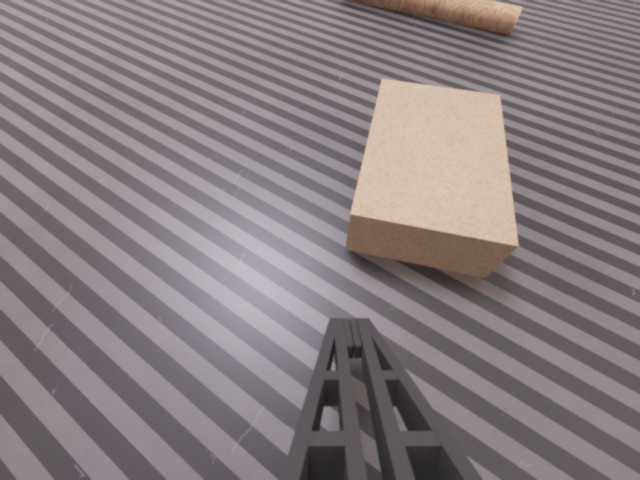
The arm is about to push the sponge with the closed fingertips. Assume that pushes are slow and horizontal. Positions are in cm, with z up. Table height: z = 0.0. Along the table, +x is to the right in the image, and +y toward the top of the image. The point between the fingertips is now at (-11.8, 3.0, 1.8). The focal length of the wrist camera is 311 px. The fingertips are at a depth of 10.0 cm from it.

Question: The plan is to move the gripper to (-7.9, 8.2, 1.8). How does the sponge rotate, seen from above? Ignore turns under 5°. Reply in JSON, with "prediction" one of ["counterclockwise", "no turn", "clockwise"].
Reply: {"prediction": "counterclockwise"}

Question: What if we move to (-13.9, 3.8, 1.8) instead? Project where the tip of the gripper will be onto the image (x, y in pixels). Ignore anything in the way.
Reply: (285, 300)
